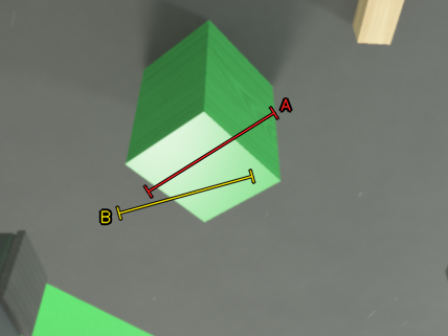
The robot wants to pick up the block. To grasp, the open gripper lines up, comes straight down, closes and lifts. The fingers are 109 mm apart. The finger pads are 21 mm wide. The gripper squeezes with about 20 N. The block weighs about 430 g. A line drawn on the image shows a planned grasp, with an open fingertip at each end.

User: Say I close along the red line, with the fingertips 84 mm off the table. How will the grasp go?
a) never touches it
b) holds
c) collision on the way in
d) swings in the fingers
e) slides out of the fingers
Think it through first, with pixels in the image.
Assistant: Open fingertips: (148, 191) and (274, 112)
Way in: clear.
The fingers overlap it by 16 mm from their tips.
Width at the pads: 64 mm
Once gripped, the pads press on it head-on.
Weight: about 430 g
Center of mass: (206, 121), 2 mm horizontally from the middle of where it's gripped
The pads can hold that.
Answer: b
